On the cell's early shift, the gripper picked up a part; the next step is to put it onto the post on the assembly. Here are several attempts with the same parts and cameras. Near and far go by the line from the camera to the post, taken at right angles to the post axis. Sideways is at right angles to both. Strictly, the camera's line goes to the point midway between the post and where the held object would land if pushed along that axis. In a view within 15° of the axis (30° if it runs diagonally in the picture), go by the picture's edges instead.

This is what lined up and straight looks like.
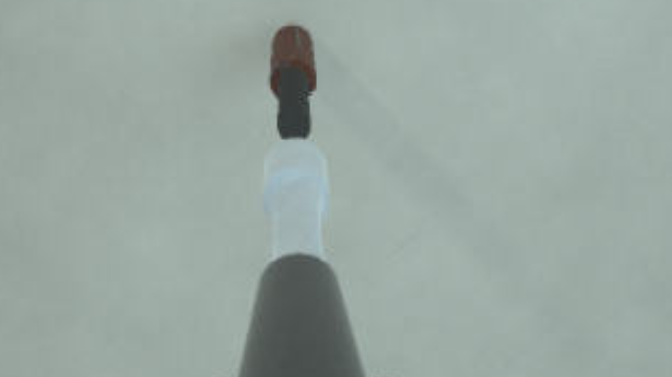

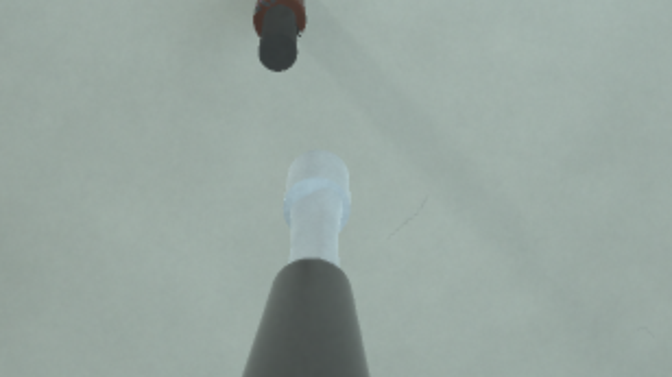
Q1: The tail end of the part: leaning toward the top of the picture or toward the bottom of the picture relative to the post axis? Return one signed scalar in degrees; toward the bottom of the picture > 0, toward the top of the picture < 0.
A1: 0

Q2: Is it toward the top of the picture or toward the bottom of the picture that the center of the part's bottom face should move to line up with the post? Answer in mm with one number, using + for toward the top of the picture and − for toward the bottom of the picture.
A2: 27.5

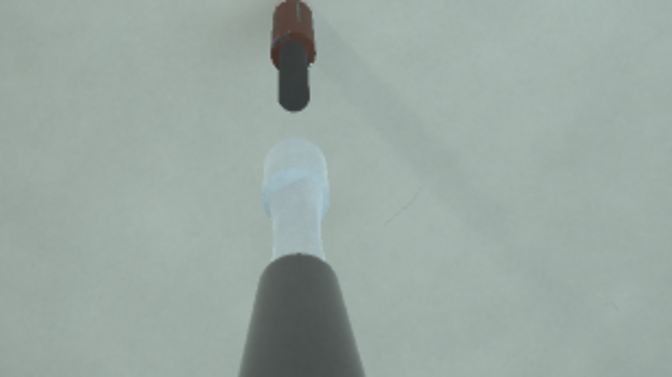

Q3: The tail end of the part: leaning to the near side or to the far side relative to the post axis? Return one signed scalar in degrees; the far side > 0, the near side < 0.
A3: -2

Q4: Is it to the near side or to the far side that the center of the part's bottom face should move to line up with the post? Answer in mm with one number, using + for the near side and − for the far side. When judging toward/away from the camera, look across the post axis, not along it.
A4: 2.4

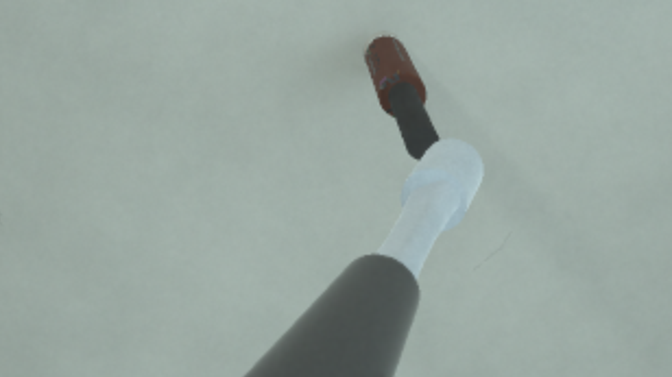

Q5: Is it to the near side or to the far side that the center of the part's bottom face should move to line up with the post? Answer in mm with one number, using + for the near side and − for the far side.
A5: -2.2

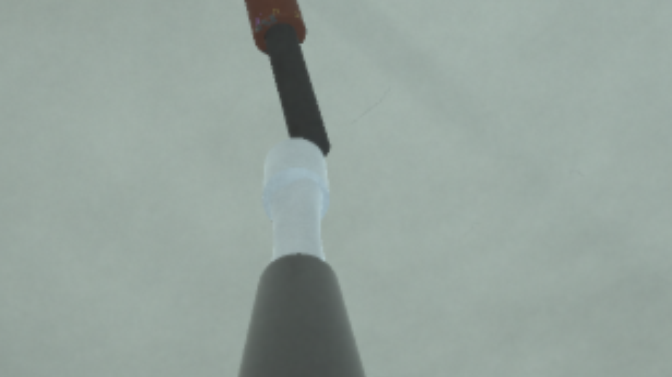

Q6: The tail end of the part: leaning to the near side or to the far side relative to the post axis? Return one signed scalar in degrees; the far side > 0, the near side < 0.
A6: -25

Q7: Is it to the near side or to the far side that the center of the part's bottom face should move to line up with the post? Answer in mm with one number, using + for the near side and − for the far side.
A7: -1.6

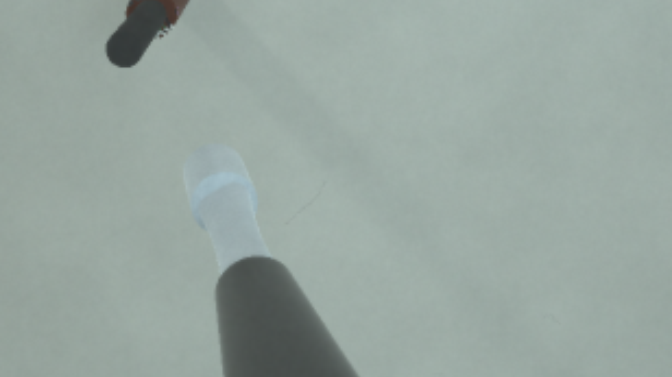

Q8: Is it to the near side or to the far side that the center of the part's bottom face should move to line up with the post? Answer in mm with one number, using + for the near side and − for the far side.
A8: 14.3

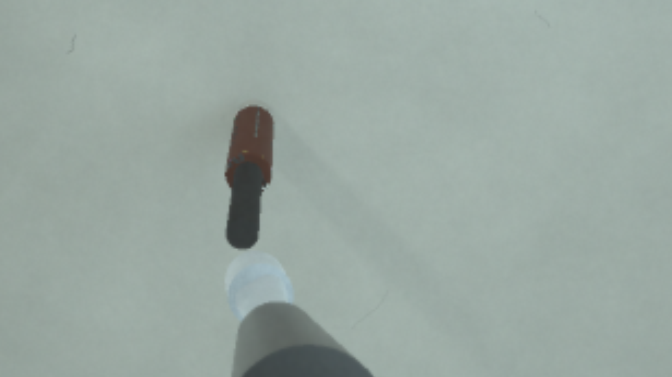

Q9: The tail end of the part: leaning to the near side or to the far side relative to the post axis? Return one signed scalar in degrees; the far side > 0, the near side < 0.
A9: -17

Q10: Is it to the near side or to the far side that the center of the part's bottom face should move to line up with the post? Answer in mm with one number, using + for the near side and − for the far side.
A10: -2.1

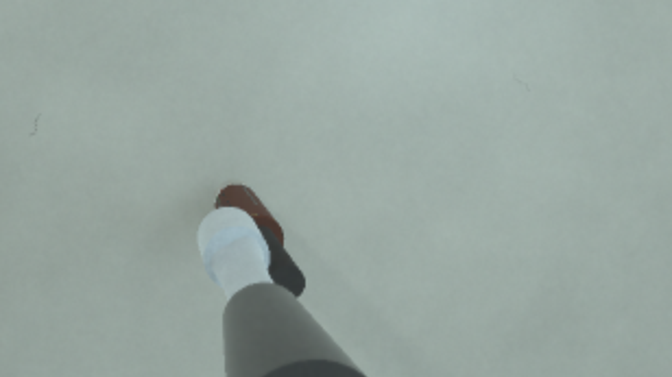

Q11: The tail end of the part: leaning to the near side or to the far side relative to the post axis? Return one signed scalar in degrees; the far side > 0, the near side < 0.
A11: 0

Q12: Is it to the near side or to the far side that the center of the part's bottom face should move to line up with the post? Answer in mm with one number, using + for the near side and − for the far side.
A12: -16.7
